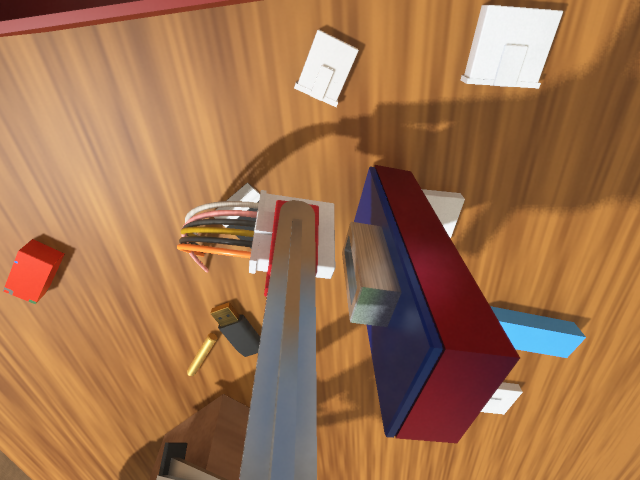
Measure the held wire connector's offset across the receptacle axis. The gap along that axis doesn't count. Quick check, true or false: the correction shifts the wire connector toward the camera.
True
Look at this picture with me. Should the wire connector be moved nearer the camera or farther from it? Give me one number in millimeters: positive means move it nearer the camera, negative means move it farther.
+7.3 mm
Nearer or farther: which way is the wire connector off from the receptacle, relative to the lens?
Farther
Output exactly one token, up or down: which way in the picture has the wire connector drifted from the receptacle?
up
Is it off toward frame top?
Yes
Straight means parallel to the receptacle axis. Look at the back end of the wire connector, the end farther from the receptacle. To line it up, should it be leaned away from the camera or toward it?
Away
